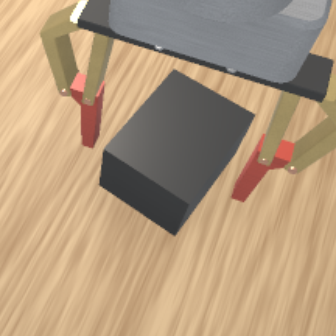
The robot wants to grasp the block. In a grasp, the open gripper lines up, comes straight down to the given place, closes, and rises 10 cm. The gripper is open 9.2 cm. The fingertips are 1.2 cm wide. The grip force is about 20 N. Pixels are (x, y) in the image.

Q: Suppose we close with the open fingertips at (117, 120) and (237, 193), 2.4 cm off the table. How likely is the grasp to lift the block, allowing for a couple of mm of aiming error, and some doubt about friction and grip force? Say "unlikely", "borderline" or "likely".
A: likely
